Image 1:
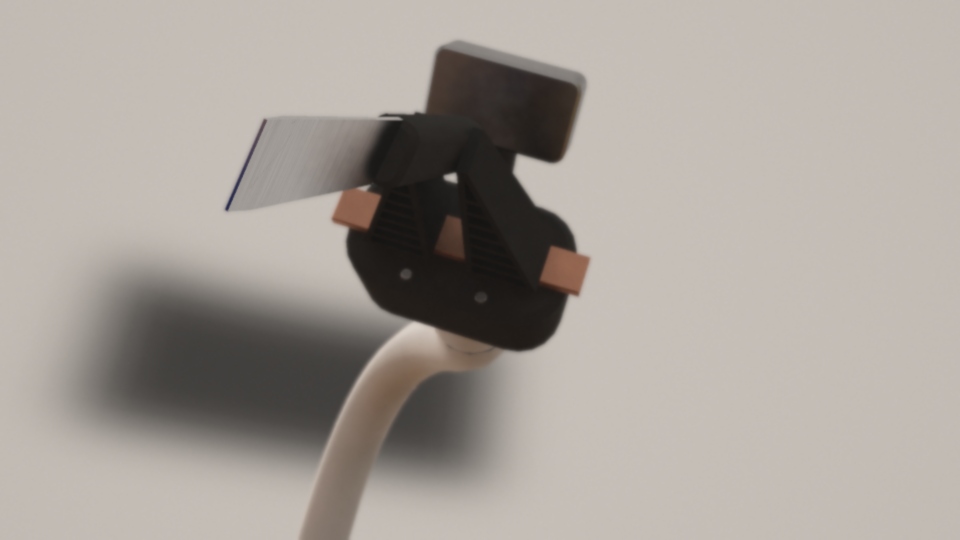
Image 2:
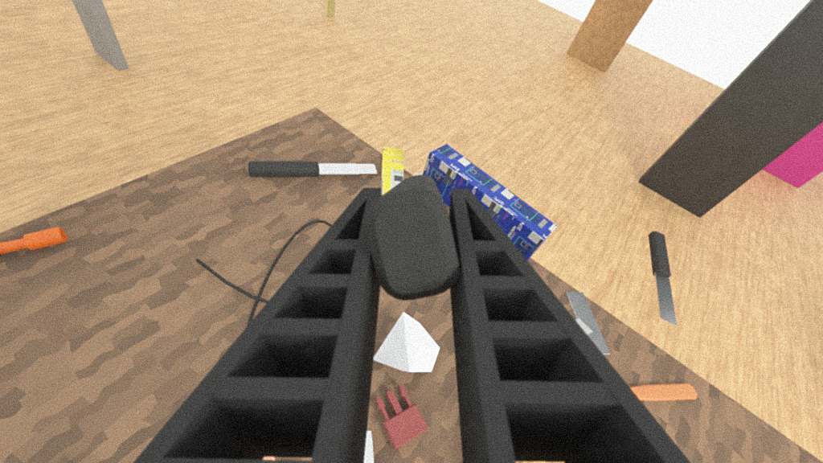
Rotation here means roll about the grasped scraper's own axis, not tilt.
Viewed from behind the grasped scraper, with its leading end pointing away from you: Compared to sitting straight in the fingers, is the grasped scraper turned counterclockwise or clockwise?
Counterclockwise
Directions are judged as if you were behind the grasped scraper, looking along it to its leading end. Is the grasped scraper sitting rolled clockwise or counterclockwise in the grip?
Counterclockwise
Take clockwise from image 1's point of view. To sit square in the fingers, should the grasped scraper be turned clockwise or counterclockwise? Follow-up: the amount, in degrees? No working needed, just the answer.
Counterclockwise, 13°
